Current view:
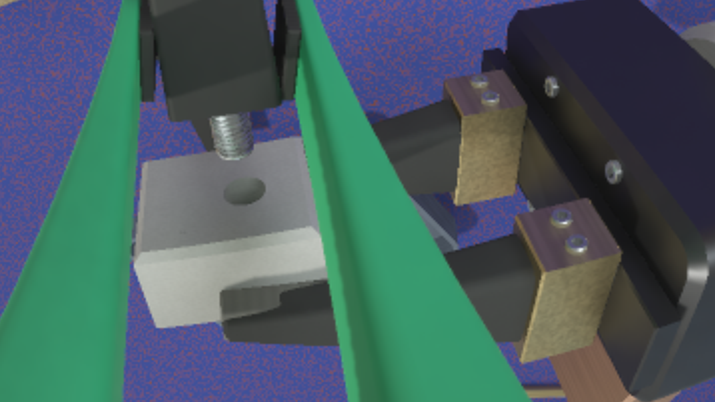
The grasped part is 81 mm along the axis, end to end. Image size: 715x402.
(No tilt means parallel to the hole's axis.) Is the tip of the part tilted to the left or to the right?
The tip is tilted to the left.

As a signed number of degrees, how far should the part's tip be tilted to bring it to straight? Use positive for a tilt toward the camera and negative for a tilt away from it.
+4°

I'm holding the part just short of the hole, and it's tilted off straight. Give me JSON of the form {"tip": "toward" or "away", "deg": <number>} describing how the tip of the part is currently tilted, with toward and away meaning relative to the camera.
{"tip": "away", "deg": 4}

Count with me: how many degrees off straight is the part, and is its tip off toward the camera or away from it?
4 degrees, away from the camera.
